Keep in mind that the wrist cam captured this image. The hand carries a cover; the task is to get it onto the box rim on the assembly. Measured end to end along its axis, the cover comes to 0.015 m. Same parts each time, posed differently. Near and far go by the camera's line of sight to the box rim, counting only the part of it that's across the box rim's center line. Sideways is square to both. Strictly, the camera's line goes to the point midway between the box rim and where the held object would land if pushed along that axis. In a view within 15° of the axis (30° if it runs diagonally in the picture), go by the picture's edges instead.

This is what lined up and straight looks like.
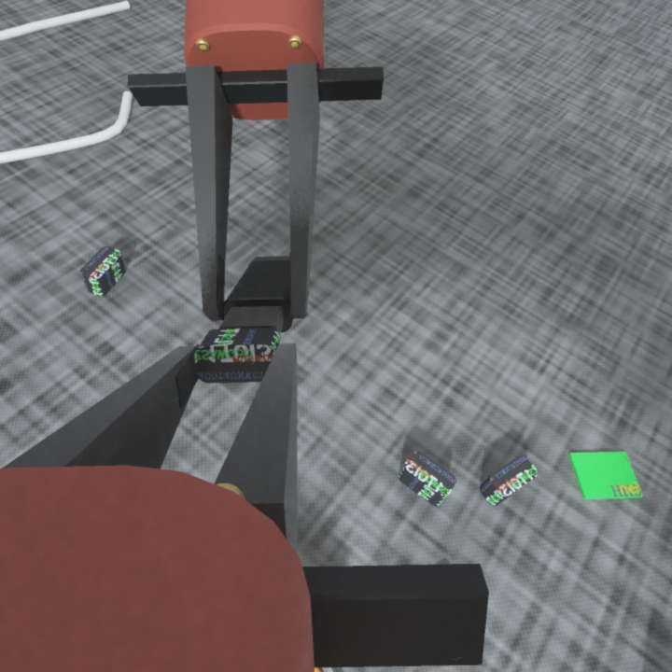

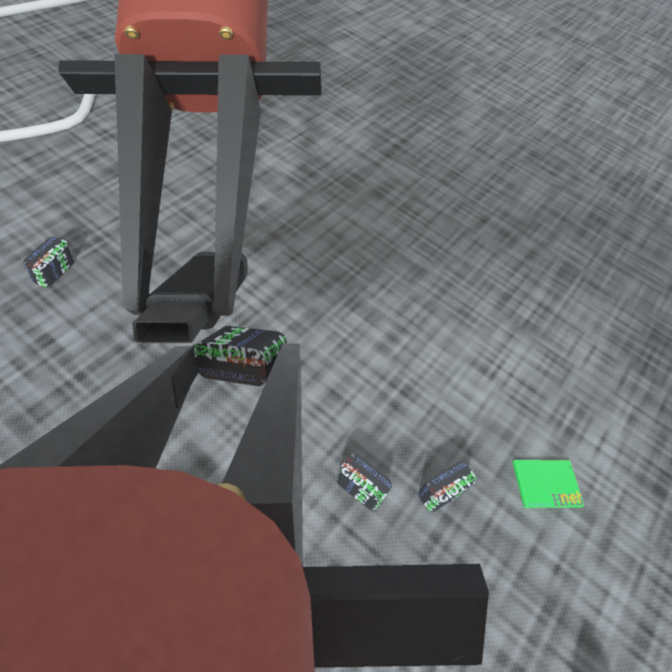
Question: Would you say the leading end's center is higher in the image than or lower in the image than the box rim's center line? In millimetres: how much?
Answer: lower, 2.7 mm
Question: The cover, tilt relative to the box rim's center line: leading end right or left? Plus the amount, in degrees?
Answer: right, 21°
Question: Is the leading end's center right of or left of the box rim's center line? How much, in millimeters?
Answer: right, 31.0 mm
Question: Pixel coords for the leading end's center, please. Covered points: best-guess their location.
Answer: (254, 345)
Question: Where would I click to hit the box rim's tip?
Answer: (162, 332)
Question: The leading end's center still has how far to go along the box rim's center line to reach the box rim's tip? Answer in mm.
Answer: 5.1 mm

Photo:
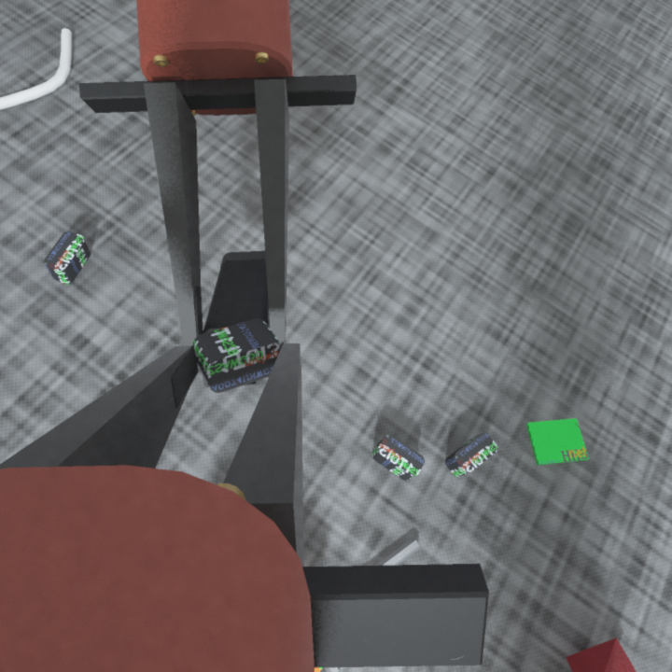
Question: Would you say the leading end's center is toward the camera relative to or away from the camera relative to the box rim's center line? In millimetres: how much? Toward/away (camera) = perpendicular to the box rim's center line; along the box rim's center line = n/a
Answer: toward, 20.2 mm
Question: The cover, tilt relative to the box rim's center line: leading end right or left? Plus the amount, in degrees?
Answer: left, 25°
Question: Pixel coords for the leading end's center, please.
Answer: (230, 341)
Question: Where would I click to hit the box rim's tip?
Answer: (231, 377)
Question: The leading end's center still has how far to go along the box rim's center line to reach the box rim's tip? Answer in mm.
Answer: 7.7 mm

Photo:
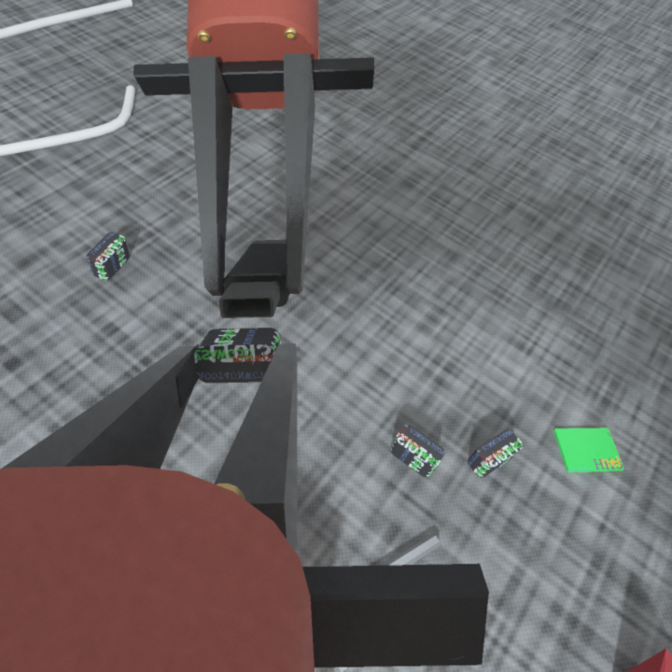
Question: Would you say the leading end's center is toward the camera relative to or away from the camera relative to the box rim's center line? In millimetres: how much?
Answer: away, 3.4 mm
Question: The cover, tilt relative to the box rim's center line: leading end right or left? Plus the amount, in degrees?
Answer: 0°
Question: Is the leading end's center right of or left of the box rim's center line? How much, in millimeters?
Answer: right, 4.8 mm
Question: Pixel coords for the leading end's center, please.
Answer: (244, 345)
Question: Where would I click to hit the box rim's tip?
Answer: (246, 307)
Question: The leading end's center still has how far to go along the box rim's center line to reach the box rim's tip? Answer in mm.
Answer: 24.2 mm

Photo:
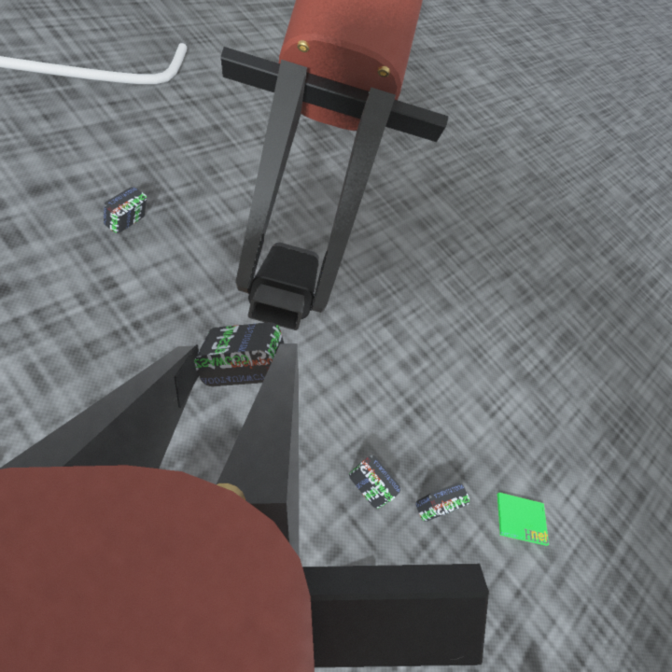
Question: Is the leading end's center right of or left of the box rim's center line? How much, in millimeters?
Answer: left, 5.9 mm
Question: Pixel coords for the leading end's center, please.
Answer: (246, 339)
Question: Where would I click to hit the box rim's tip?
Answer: (274, 315)
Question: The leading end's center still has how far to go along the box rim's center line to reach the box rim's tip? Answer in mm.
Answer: 29.2 mm

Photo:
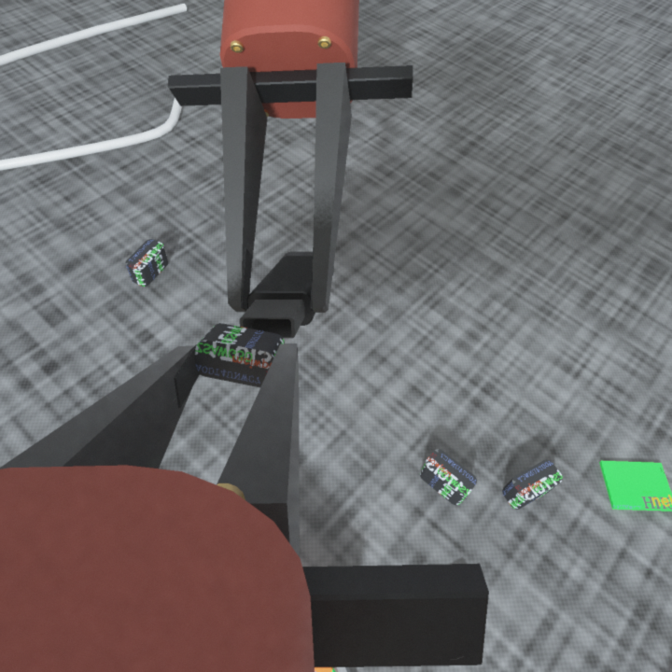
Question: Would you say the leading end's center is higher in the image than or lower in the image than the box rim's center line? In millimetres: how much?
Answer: lower, 0.2 mm
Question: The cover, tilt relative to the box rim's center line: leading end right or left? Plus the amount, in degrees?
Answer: 0°
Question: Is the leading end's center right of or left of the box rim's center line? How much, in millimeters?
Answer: left, 2.8 mm
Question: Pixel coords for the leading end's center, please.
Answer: (247, 345)
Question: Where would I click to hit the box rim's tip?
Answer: (267, 327)
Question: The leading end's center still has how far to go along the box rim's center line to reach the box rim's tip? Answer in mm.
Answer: 16.2 mm

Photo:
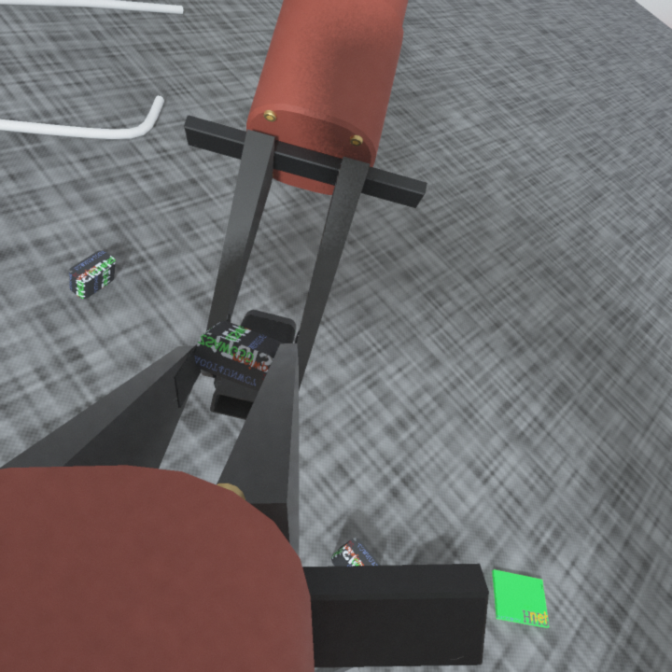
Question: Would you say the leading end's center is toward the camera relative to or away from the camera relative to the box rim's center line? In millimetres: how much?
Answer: toward, 22.4 mm
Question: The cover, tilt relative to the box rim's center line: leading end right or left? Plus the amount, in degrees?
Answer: right, 8°
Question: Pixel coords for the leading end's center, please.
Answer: (248, 347)
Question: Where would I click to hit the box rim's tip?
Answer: (239, 408)
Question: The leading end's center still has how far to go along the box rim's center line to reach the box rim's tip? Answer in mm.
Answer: 1.8 mm

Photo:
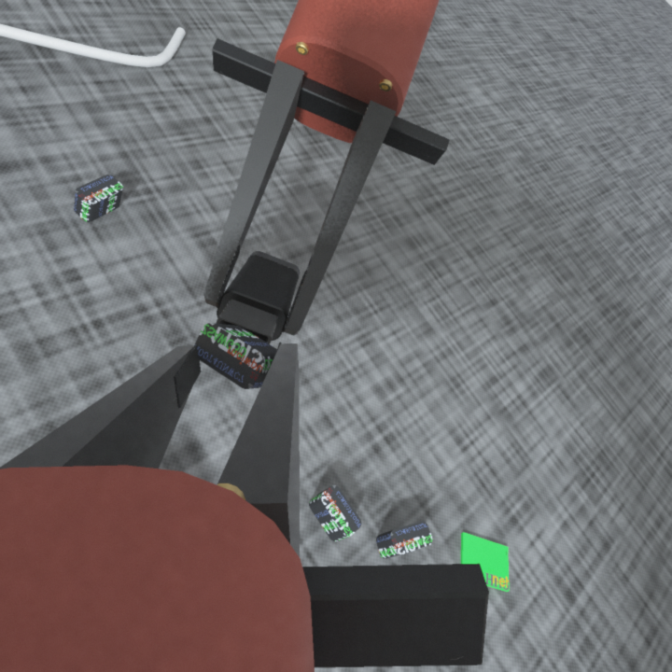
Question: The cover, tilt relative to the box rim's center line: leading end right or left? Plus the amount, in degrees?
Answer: right, 29°
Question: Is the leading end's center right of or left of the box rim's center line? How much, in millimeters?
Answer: right, 6.0 mm
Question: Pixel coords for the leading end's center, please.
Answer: (253, 355)
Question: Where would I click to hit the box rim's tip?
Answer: (242, 336)
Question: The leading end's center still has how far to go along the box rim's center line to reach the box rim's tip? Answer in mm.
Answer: 11.4 mm
